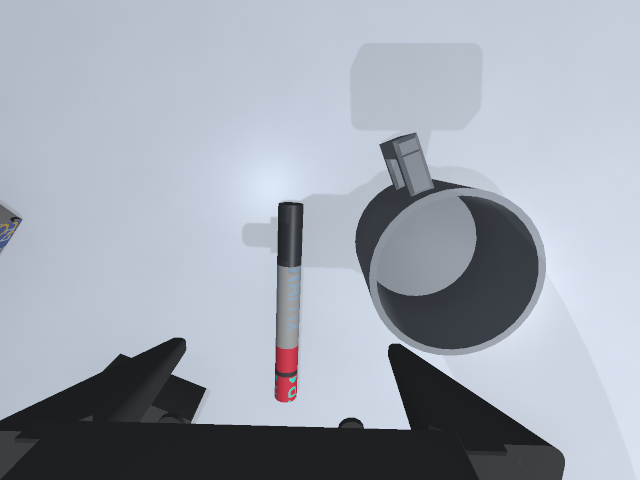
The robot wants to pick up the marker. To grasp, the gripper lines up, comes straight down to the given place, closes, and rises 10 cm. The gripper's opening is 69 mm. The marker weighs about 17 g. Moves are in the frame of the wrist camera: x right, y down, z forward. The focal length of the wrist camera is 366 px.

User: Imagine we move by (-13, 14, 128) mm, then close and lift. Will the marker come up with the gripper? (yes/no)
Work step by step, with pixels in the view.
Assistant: Open fingertips: (234, 312) and (334, 315)
Their height above the table: 7 mm
Way in: clear.
The fingers overlap it by 10 mm from their tips.
Width at the pads: 15 mm
Once gripped, the pads press on it head-on.
Weight: about 17 g
Center of mass: (288, 305), 7 mm horizontally from the middle of where it's gripped
The pads can hold that.
Answer: yes
